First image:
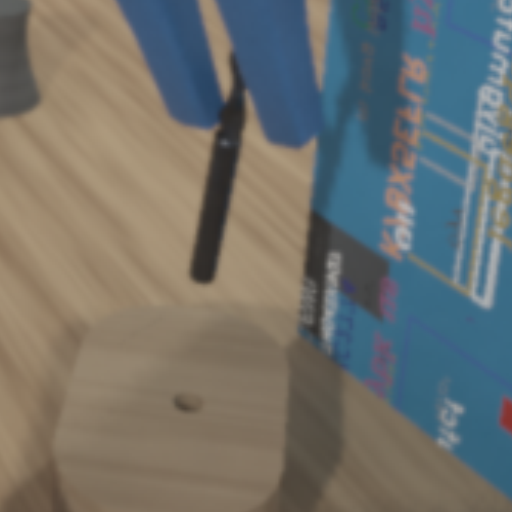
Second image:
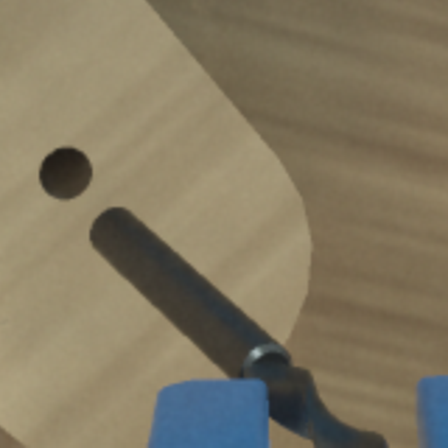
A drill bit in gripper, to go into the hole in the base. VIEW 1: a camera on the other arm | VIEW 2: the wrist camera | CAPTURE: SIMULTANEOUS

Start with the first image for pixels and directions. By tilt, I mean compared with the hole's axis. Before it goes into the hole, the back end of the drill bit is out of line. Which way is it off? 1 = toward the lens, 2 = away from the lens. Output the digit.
1
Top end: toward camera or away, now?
toward
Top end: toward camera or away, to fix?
away
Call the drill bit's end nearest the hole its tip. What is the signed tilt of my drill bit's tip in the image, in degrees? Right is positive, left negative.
-5°
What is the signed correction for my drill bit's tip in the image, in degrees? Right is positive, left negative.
5°
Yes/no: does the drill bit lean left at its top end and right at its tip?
no
